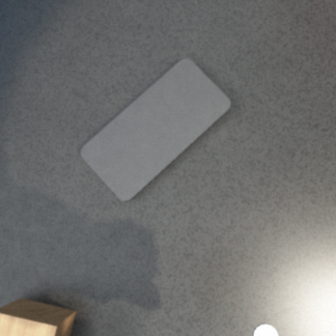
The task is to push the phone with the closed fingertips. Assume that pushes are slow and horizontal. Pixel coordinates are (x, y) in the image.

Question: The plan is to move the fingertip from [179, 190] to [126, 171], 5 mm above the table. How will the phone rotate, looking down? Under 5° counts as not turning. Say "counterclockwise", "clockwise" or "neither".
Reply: clockwise

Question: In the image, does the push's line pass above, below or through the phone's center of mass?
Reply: Below it

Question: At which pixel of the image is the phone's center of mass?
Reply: [156, 128]

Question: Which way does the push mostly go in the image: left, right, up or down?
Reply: left
